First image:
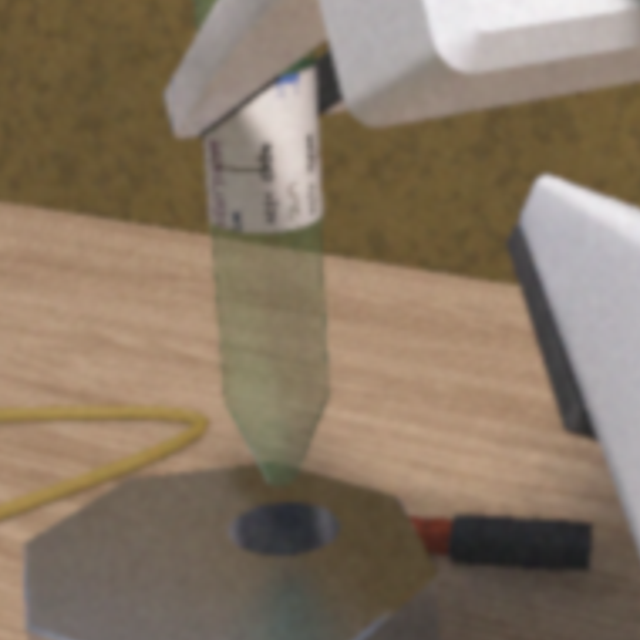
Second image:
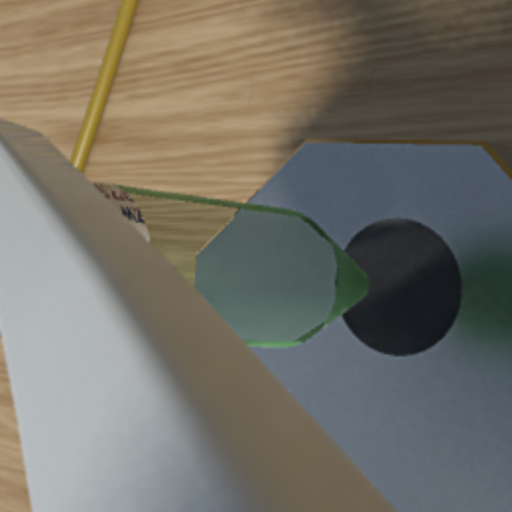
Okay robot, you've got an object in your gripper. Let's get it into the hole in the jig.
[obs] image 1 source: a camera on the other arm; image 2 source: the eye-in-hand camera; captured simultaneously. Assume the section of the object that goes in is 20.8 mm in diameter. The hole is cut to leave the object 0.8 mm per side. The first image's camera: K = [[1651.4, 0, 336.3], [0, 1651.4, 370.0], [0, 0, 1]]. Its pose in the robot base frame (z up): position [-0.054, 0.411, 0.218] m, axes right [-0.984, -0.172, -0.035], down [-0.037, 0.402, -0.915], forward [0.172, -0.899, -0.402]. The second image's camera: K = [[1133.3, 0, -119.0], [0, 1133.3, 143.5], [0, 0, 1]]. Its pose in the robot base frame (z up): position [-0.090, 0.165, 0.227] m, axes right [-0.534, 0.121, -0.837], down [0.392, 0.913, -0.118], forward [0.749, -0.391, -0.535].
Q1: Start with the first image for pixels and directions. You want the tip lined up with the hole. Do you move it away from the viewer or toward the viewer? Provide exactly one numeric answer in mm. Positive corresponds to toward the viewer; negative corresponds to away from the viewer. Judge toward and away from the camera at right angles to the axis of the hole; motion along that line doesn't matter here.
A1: -0.2
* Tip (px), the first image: (281, 481)
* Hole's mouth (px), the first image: (284, 528)
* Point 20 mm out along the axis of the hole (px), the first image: (279, 440)
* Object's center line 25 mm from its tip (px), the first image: (274, 366)
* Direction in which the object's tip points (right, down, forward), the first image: [0.04, 0.92, 0.40]
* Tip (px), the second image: (354, 284)
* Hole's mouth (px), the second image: (395, 286)
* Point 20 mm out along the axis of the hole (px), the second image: (318, 279)
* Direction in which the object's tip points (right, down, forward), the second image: [0.84, 0.12, 0.53]
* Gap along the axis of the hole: 11.0 mm
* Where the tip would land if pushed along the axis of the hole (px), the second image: (396, 287)
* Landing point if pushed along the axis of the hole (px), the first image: (284, 529)
